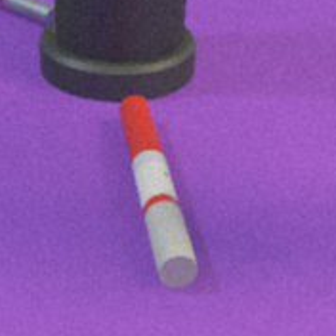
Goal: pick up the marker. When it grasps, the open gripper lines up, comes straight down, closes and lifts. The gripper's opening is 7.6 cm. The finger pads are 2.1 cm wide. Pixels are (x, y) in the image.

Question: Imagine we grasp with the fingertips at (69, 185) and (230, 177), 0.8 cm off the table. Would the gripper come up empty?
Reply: No
